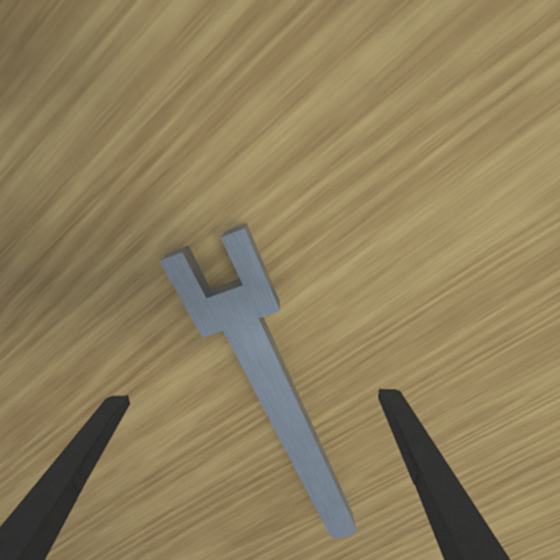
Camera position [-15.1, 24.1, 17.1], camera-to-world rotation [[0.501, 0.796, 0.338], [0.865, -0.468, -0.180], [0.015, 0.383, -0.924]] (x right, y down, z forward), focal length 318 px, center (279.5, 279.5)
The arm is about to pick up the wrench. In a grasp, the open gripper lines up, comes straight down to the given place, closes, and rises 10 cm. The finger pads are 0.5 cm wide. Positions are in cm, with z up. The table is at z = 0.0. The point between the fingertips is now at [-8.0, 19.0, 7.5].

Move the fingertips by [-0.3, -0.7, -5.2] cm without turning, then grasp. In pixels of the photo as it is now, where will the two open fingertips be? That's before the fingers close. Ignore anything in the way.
[155, 328] and [334, 324]

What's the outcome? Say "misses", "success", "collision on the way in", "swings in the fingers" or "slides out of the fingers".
misses
